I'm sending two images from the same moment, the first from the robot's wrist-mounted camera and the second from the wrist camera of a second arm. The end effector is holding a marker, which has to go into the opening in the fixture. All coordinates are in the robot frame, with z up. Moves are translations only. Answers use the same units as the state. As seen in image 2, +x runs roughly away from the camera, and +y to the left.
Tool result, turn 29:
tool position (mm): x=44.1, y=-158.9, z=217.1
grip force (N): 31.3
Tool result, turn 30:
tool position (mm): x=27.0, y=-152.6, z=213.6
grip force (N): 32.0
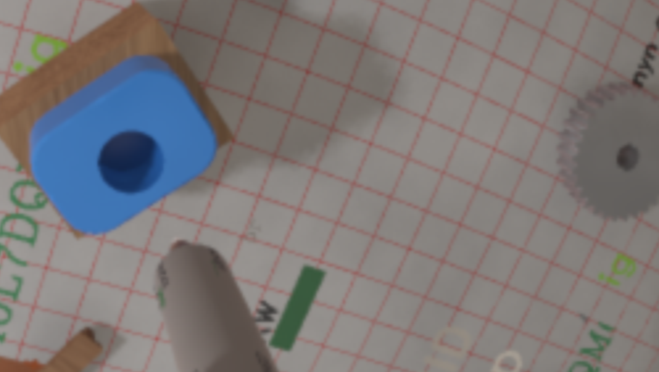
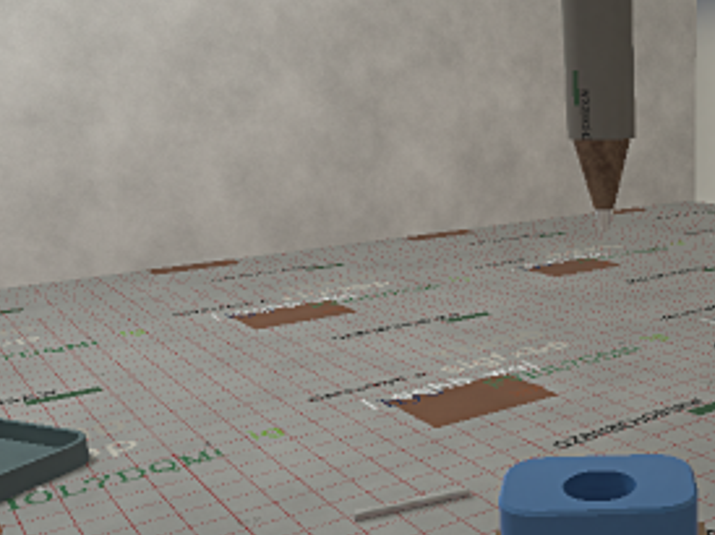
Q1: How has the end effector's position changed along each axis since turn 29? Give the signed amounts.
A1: x=-17.1, y=6.3, z=-3.5

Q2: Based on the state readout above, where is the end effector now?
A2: x=27.0, y=-152.6, z=213.6

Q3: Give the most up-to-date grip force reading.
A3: 32.0 N
